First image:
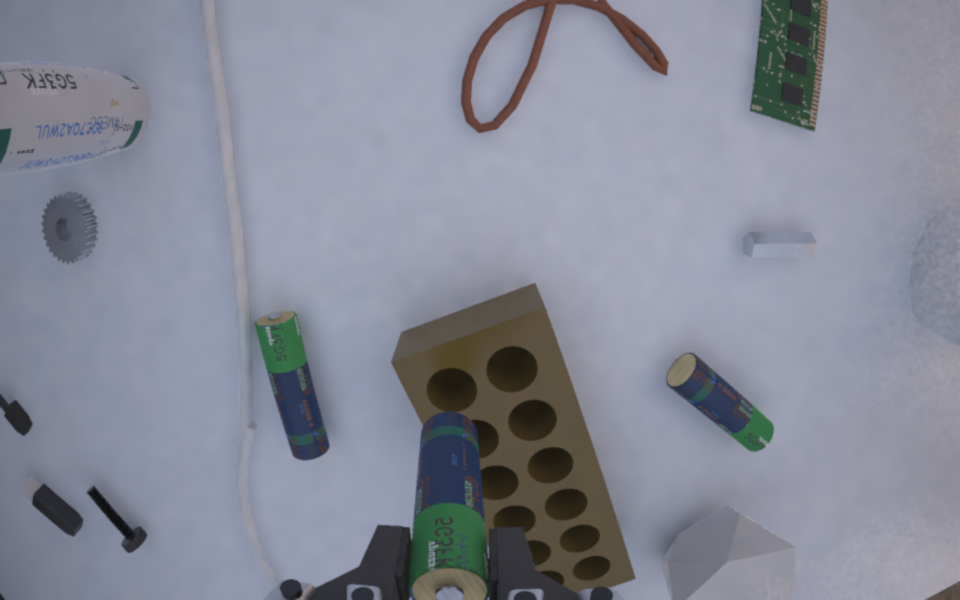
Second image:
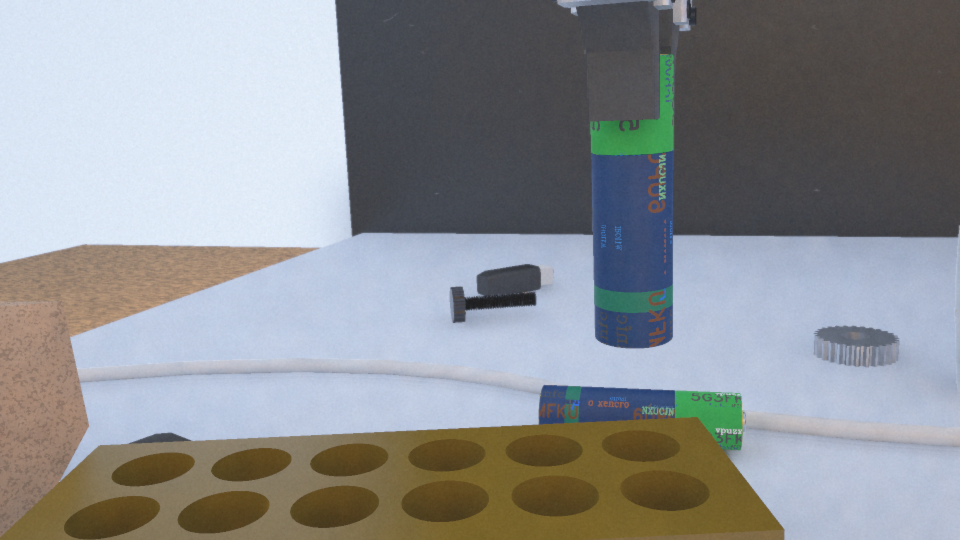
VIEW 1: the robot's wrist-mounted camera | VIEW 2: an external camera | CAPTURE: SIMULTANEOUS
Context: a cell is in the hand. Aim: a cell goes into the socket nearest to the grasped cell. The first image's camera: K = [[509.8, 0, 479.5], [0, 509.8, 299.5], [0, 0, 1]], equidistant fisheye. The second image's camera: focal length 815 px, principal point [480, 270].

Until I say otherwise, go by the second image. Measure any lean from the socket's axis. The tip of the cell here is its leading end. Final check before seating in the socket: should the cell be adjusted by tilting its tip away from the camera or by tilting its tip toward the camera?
It should be adjusted by tilting its tip 2.0° toward the camera.
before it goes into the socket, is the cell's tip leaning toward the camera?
no
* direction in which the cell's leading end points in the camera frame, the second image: [0.05, 0.97, 0.23]
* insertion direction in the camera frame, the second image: [0.04, 0.98, 0.19]
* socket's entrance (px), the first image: [451, 390]
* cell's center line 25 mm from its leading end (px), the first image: [449, 482]
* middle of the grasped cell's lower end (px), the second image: [633, 337]
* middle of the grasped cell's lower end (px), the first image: [449, 434]
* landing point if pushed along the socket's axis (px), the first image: [452, 394]
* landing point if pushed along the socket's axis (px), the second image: [634, 444]
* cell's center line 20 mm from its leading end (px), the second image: [632, 255]
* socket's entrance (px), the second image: [640, 445]
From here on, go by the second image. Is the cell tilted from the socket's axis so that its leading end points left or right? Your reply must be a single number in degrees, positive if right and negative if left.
0.3
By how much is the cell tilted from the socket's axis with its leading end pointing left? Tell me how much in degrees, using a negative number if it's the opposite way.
-0.3
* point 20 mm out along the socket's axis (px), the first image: [449, 419]
